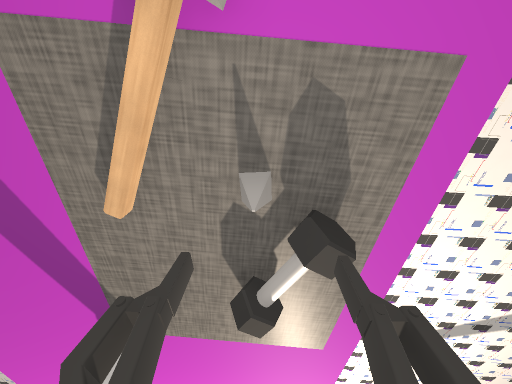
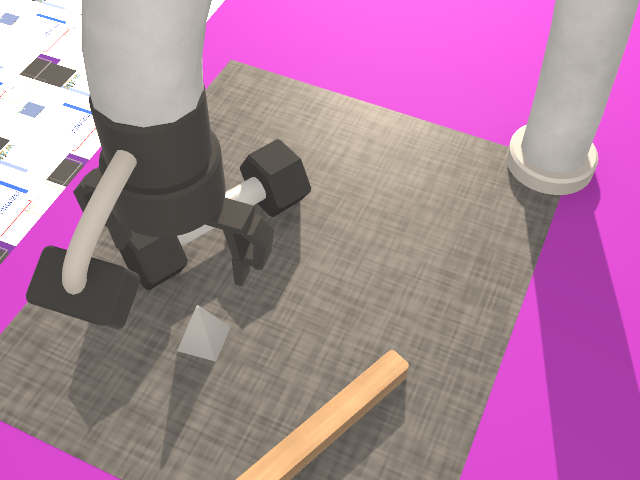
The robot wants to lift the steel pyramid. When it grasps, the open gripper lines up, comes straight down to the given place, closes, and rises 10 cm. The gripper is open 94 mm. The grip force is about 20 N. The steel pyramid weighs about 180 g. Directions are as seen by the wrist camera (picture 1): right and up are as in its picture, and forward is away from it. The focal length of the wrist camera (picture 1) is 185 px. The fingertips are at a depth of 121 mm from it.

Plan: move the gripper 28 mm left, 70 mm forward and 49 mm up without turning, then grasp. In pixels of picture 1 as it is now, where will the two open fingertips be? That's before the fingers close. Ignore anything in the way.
(188, 188) and (278, 189)

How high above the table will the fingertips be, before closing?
21 mm

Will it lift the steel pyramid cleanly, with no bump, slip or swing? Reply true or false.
true
